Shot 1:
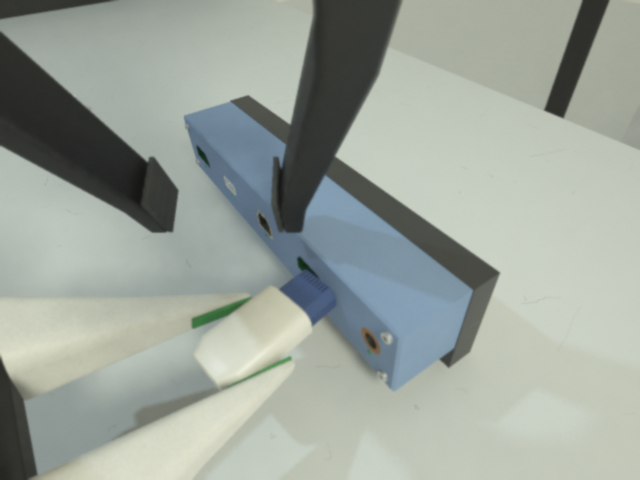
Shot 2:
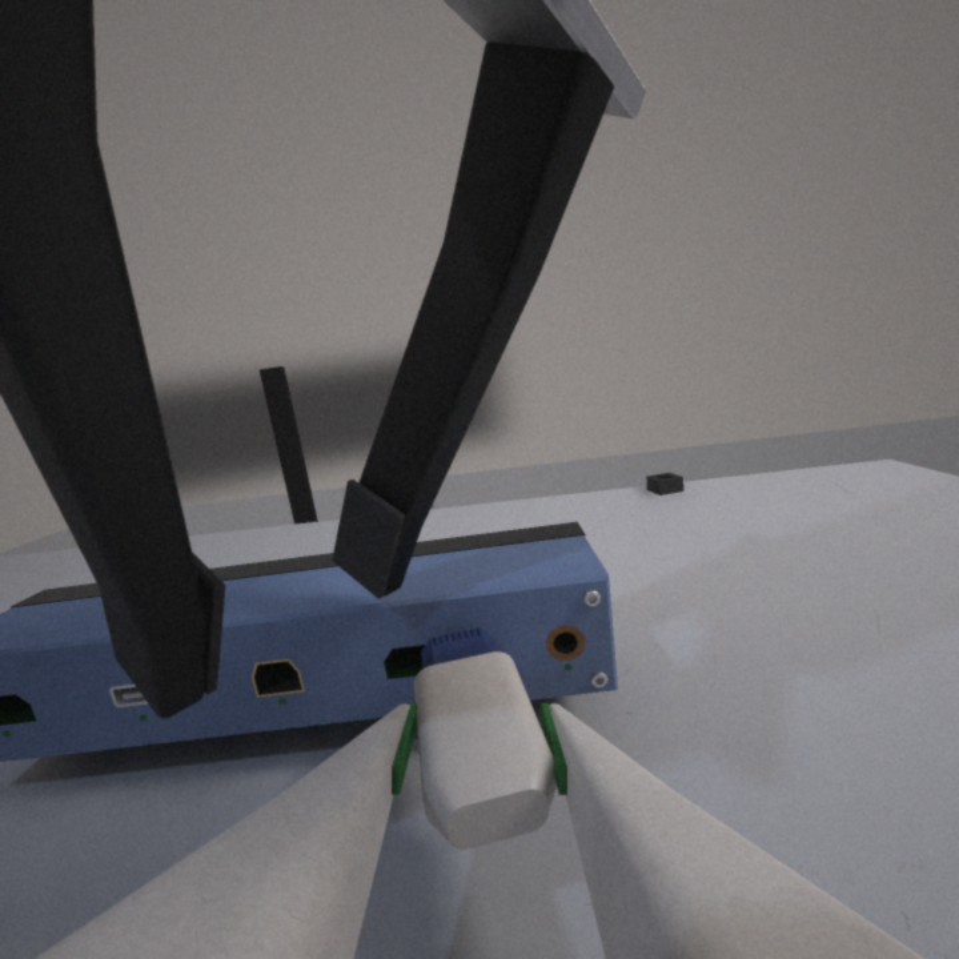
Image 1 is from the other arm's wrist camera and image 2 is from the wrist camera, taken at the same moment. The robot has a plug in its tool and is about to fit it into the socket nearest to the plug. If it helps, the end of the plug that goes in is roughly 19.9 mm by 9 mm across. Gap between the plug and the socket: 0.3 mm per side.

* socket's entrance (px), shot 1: [309, 273]
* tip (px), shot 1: [318, 285]
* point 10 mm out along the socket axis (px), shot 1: [289, 283]
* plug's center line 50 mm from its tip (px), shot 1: [215, 368]
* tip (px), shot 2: [457, 646]
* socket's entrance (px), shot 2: [419, 660]
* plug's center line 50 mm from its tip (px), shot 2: [495, 804]
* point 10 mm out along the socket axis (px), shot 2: [415, 682]
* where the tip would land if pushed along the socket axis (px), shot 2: [457, 641]
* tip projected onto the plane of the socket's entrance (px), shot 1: [324, 282]

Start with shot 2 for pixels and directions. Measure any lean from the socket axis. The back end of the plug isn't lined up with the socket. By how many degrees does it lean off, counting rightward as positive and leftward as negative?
+10°

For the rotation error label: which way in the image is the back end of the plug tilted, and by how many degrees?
Right, 10°

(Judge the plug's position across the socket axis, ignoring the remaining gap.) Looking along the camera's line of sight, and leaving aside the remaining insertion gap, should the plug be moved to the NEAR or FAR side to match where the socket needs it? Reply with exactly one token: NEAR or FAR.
FAR

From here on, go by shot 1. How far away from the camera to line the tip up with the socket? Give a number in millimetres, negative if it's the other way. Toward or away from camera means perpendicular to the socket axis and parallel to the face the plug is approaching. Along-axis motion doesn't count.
10.8

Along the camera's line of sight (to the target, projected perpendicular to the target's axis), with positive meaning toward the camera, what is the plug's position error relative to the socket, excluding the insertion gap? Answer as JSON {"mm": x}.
{"mm": 10.8}
